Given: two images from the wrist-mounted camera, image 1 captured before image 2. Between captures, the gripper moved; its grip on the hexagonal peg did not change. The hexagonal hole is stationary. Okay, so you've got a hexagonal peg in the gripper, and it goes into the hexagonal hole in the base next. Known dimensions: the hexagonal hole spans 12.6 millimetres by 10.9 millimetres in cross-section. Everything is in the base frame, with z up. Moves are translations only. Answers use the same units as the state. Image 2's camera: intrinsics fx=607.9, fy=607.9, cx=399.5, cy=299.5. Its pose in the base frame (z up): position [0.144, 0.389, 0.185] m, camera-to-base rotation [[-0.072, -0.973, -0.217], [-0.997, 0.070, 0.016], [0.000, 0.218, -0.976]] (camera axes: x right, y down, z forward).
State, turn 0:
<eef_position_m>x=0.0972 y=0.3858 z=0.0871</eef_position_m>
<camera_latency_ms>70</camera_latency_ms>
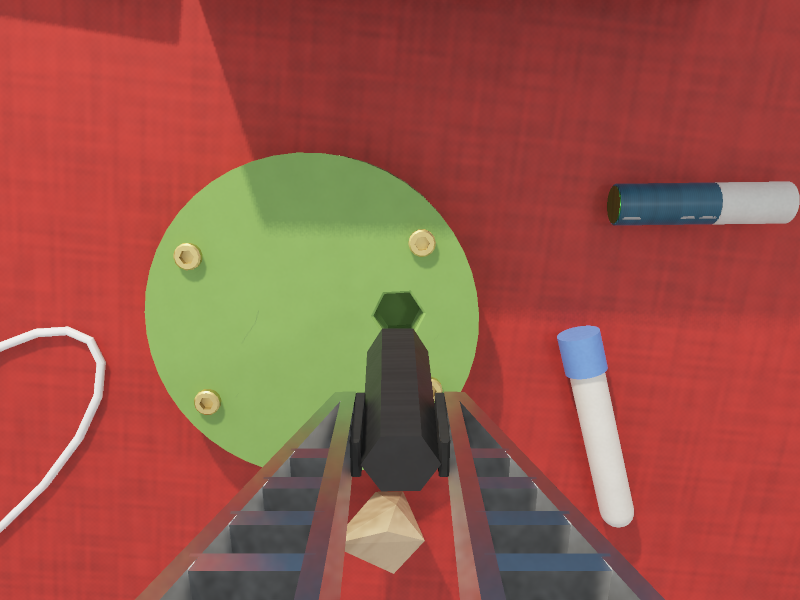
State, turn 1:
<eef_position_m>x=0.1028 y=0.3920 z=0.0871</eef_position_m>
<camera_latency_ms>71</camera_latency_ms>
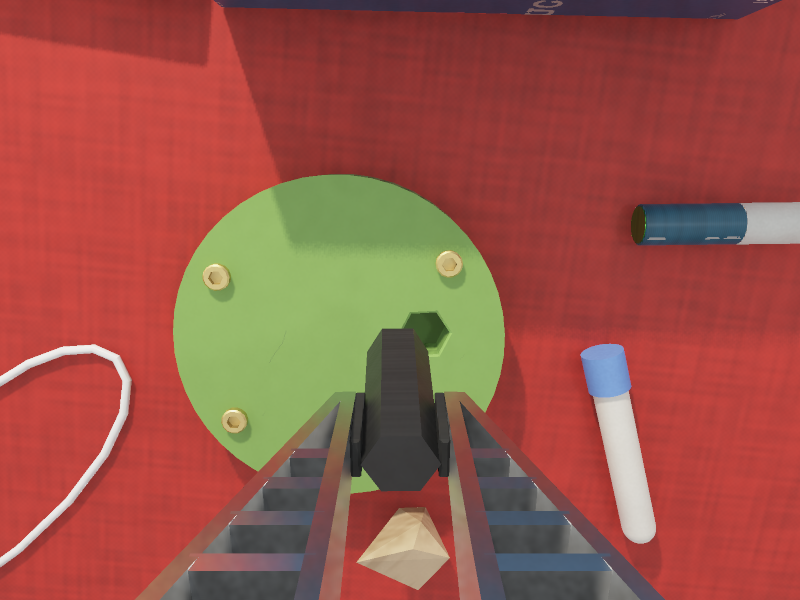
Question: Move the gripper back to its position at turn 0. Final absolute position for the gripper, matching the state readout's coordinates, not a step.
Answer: x=0.0972 y=0.3858 z=0.0871

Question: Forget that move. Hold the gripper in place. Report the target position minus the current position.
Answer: x=0.0000 y=0.0000 z=0.0000

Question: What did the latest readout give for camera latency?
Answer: 71 ms
